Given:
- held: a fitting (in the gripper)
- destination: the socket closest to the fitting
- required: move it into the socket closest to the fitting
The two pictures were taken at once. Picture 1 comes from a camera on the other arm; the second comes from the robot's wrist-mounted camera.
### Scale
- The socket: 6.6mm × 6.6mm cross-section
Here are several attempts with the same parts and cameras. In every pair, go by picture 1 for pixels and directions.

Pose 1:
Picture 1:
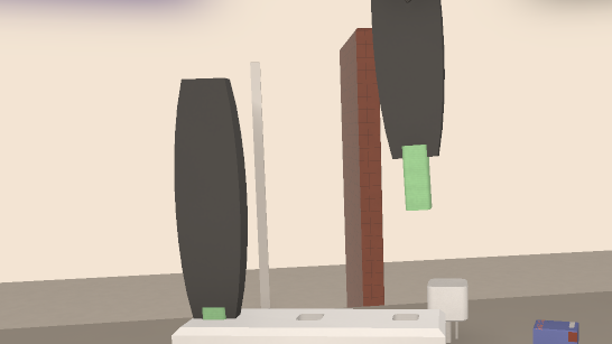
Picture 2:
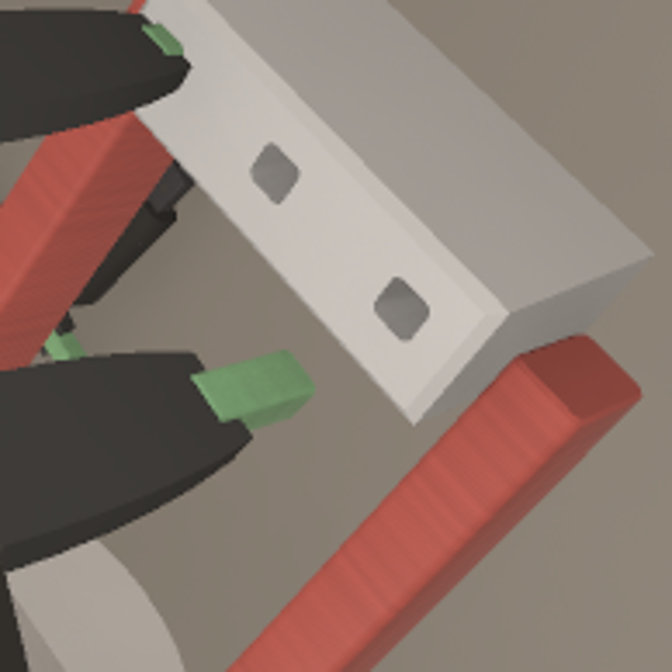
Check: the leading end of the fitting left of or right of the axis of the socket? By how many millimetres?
Right, 3.8 mm
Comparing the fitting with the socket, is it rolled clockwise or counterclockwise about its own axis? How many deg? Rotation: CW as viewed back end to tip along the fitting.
Clockwise, 4 degrees
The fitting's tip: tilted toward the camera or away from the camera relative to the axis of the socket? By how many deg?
Toward, 2 degrees
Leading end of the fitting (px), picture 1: (419, 209)
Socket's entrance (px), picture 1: (405, 317)
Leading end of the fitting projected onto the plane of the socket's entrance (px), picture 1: (420, 317)
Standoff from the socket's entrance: 27.2 mm

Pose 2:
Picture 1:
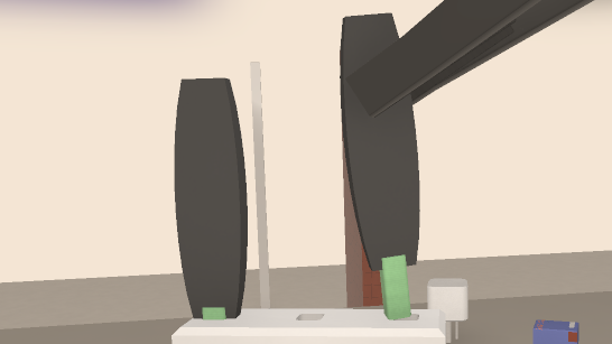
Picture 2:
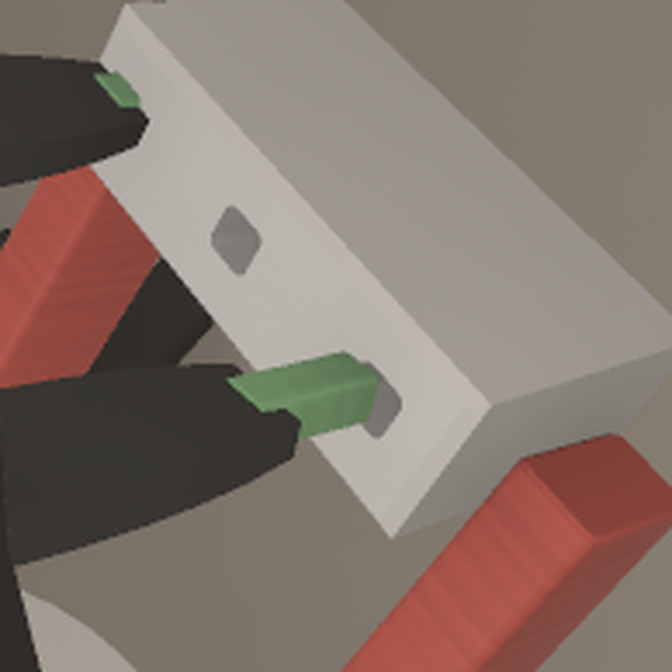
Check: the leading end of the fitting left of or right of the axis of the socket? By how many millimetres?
Left, 2.1 mm
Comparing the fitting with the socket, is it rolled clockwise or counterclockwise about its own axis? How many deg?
Counterclockwise, 17 degrees
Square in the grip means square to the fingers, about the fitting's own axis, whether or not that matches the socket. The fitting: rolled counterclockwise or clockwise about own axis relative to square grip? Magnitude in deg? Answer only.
Counterclockwise, 19 degrees
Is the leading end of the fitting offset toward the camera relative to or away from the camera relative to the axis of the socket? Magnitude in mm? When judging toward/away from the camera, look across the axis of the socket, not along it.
Away, 0.2 mm
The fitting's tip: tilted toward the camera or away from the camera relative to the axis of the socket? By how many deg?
Away, 4 degrees
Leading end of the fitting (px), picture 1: (397, 315)
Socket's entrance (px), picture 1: (405, 317)
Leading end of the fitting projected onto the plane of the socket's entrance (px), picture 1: (397, 317)
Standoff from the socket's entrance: 0.5 mm

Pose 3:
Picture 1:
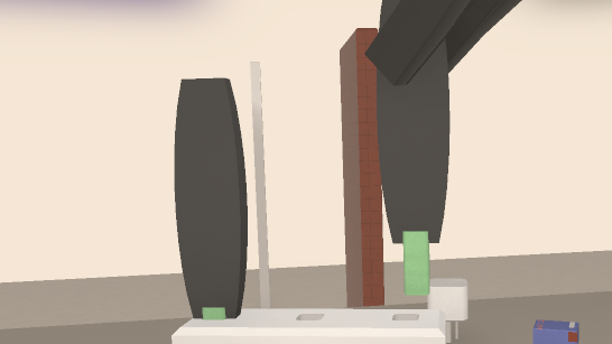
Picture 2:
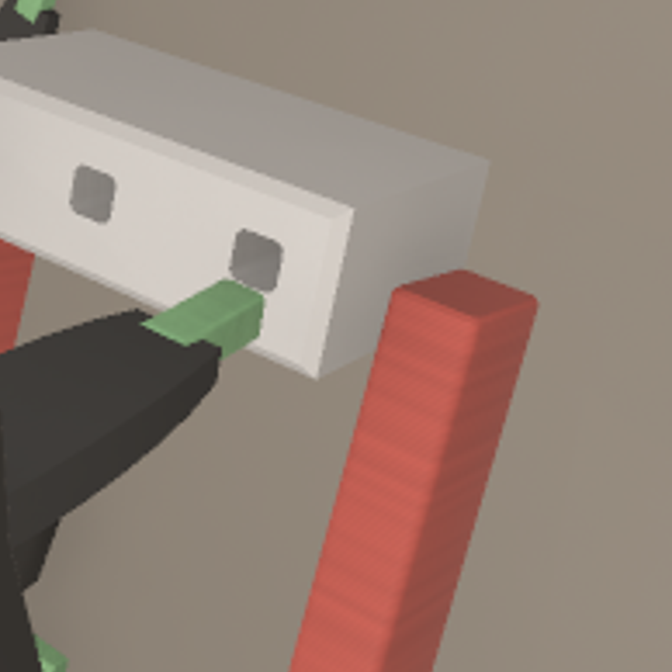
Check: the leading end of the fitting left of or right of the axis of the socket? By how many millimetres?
Right, 3.0 mm
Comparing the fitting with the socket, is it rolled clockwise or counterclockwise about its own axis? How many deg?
Clockwise, 1 degree
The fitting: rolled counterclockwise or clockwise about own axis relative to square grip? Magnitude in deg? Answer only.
Counterclockwise, 24 degrees
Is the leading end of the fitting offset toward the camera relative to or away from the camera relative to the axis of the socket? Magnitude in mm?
Toward, 3.3 mm
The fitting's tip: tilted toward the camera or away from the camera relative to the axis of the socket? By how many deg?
Away, 6 degrees
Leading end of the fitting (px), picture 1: (417, 291)
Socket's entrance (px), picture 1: (405, 317)
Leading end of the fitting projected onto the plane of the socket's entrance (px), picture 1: (417, 320)
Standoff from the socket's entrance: 7.3 mm

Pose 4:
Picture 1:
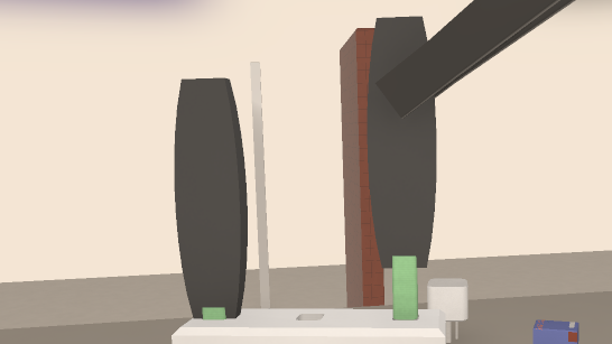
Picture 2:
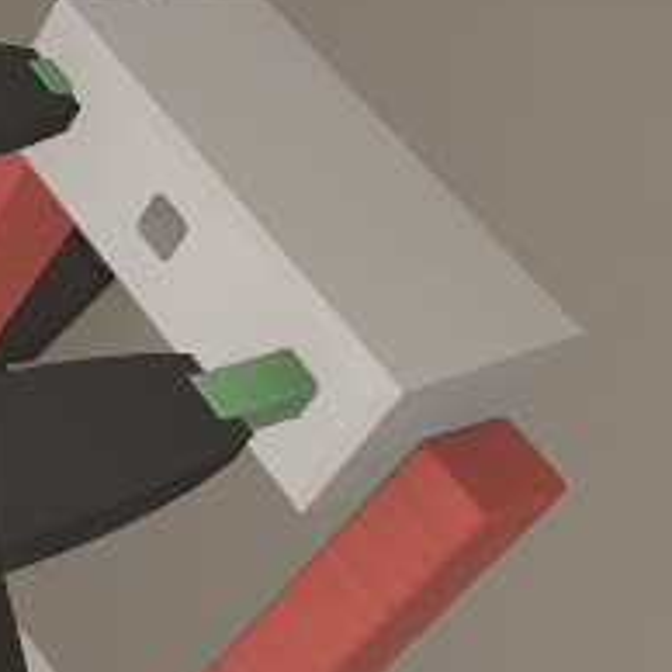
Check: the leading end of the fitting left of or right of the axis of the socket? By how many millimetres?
0.0 mm
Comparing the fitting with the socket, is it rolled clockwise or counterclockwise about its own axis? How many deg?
0 degrees
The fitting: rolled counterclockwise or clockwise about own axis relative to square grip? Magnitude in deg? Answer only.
0 degrees
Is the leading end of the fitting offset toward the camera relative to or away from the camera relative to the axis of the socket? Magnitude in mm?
0.0 mm
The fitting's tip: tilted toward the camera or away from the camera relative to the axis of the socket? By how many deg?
0 degrees
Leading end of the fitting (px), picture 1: (405, 316)
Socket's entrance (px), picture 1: (405, 317)
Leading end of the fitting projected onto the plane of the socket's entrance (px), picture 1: (405, 317)
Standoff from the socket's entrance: 0.2 mm
